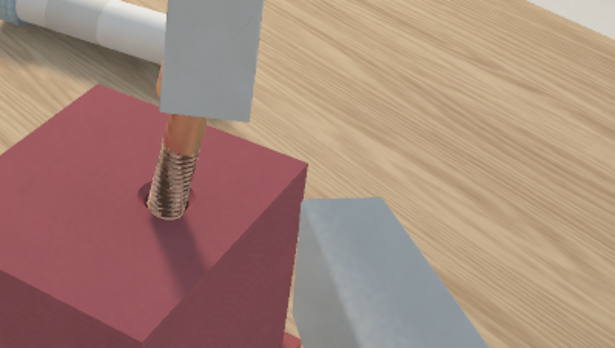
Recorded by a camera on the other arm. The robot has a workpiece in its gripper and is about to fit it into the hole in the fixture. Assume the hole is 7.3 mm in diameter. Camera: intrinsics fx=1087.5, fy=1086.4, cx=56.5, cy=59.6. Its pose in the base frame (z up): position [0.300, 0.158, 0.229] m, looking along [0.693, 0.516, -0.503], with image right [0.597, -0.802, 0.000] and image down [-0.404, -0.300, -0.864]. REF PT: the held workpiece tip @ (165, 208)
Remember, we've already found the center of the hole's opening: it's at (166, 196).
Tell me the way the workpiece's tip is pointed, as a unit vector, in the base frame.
[-0.05, 0.14, -0.99]
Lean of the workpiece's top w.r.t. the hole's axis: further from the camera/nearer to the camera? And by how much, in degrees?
Nearer, 1 degree
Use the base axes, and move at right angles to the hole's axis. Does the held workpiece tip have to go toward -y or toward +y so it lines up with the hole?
+y
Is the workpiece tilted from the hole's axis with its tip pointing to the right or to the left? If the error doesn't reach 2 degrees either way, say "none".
Left
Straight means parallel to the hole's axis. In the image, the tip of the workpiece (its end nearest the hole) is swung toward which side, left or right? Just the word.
left
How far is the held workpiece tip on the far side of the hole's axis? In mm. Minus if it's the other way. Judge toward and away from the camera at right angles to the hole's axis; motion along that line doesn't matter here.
-3.9
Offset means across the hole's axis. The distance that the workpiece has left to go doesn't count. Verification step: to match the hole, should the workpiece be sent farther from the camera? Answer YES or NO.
YES
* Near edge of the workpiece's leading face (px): (164, 220)
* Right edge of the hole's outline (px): (189, 198)
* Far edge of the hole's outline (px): (167, 183)
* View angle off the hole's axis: 53 degrees
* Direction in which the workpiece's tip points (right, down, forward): [-0.14, 0.83, 0.53]
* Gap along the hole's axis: 0.5 mm
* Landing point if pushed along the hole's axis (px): (165, 211)
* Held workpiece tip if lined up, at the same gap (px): (166, 194)
